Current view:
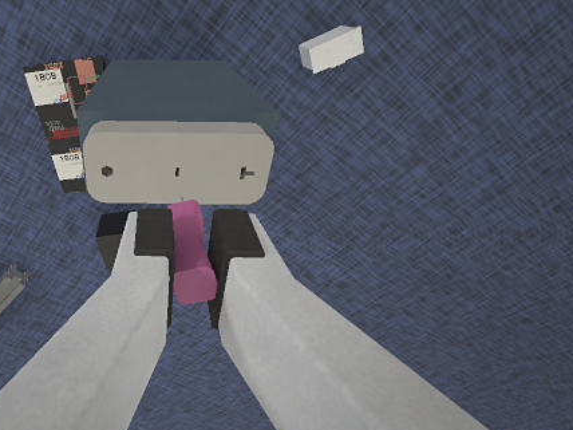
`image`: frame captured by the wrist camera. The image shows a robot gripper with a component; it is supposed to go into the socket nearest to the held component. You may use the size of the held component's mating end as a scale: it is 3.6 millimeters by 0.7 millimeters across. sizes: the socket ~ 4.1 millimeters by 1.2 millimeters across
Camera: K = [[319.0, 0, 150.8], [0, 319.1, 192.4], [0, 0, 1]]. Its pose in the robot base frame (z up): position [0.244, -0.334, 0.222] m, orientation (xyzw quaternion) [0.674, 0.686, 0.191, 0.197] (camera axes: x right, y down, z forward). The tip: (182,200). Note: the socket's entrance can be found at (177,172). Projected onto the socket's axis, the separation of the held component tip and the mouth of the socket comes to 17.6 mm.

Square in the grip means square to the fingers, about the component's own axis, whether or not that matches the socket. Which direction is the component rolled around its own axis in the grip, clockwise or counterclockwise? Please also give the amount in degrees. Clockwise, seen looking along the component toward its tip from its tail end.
Unclear from this view: somewhere between 10.0° counterclockwise and 46.0° counterclockwise. A closer look or another angle would help.
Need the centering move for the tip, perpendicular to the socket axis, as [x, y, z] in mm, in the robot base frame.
[-0.7, -0.8, 0.0]
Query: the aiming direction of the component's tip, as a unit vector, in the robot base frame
[0.01, -0.01, -1.00]
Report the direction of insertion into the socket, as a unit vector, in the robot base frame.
[0.00, 0.00, -1.00]
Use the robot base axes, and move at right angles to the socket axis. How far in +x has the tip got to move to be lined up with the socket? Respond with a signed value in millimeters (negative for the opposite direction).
-0.7
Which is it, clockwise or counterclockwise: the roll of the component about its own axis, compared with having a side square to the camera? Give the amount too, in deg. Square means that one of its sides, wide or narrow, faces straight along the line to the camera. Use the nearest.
Can't tell exactly from this view: probably between 17.0° clockwise and 19.0° counterclockwise. I'd look again from closer, or from another side.
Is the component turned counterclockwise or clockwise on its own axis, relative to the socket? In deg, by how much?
Hard to tell from this view: somewhere between 9.0° clockwise and 27.0° counterclockwise. I'd look again from closer, or from another side.
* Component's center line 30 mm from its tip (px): (192,270)
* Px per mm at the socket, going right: 2.8
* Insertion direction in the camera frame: [0.01, -0.53, 0.85]
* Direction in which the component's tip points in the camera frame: [0.01, -0.52, 0.85]
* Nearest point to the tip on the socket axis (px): (180,198)
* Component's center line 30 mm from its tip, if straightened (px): (191,271)
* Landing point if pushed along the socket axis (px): (179,174)
